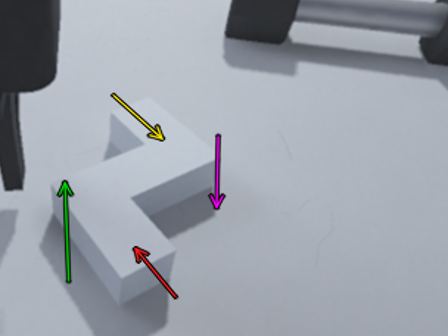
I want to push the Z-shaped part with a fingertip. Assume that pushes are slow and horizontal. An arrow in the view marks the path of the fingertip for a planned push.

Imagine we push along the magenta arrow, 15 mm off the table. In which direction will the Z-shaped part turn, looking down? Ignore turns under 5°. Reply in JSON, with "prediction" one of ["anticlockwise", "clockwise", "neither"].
{"prediction": "clockwise"}
